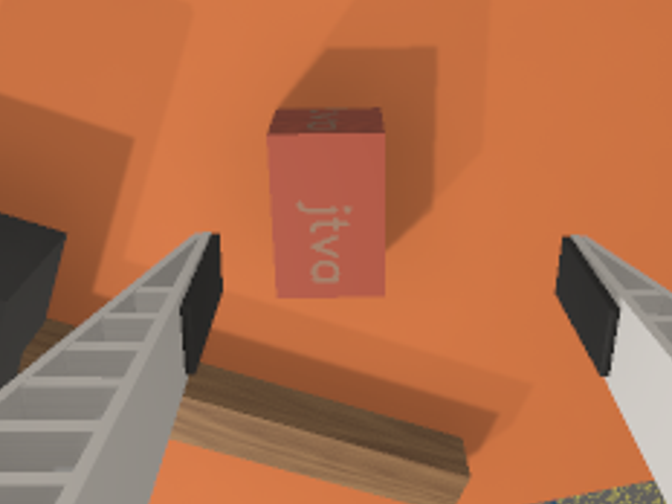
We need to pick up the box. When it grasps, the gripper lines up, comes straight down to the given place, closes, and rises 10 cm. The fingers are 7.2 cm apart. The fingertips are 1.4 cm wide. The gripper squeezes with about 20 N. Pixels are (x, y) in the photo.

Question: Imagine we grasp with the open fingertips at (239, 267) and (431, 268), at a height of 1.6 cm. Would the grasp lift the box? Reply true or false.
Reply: true
